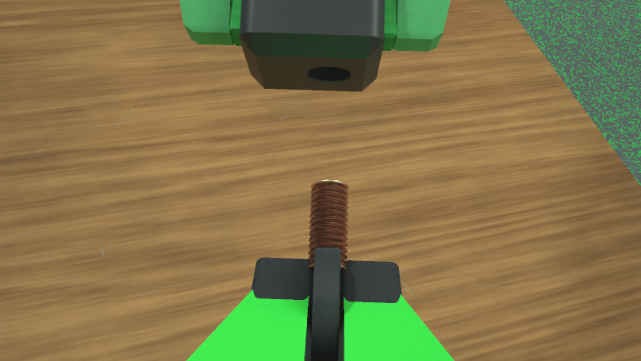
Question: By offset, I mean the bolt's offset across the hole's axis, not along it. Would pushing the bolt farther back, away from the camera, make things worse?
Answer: Yes

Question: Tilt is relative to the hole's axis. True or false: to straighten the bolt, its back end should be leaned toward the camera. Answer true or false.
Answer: false

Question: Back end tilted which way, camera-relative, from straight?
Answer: Toward the camera.

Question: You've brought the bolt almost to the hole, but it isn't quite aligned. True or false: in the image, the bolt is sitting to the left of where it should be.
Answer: False

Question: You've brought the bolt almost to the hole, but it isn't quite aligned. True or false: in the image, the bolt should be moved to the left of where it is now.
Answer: True

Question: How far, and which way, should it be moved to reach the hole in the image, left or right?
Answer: 1 mm left
